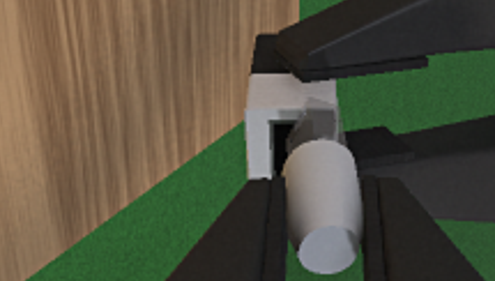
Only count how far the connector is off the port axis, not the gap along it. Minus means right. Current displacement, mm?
-4 mm

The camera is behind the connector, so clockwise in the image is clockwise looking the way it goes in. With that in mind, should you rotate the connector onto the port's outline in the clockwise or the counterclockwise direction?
Rotate it in the counterclockwise direction.

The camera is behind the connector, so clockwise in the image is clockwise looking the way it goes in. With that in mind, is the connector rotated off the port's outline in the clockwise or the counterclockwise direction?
It's rotated off in the clockwise direction.

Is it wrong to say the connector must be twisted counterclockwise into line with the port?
No

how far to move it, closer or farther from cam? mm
farther, 7 mm

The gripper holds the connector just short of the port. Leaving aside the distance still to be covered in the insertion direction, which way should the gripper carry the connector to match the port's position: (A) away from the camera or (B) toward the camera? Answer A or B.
A

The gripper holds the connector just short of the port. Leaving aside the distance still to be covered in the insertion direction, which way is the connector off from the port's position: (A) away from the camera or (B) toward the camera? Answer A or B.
B

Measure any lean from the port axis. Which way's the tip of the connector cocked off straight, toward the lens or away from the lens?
Toward

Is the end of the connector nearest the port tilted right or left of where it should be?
left

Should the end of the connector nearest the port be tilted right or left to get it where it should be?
right
